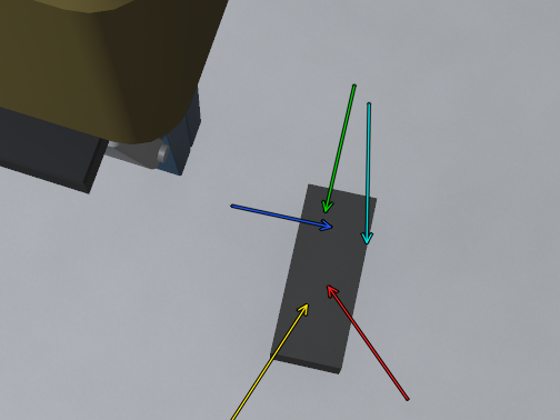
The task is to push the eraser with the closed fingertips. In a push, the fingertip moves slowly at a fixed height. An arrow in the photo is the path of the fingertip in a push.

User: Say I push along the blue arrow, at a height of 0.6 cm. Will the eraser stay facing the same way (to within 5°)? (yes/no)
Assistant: no
